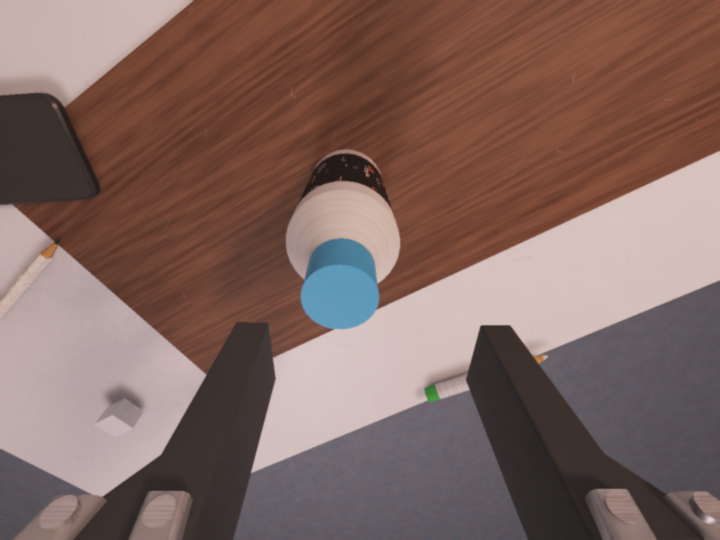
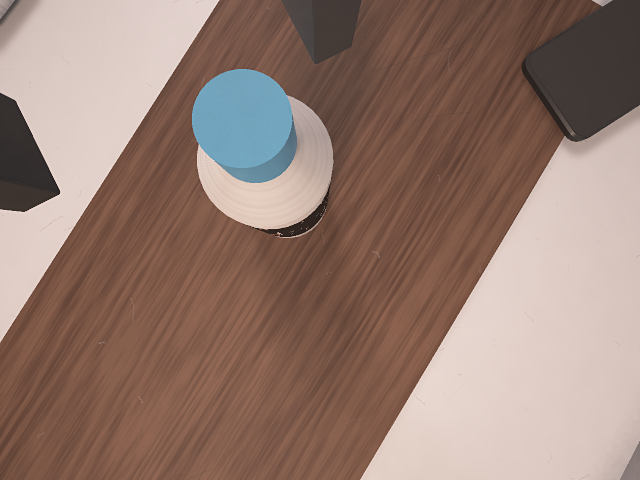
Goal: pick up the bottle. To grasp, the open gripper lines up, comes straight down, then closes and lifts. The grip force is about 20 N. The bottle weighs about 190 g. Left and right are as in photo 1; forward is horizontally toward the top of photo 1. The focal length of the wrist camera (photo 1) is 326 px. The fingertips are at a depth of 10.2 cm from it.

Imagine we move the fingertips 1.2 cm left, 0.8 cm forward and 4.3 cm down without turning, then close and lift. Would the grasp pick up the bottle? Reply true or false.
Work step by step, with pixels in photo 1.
Open fingertips: [262, 264] and [413, 266]
Their height above the table: 12.4 cm
Way in: clear.
The fingers overlap it by 2.3 cm from their tips.
Width at the pads: 2.7 cm
Once gripped, the pads press on it head-on.
Weight: about 190 g
Center of mass: [344, 216], 0.1 cm horizontally from the middle of where it's gripped
The pads can hold that.
Answer: true
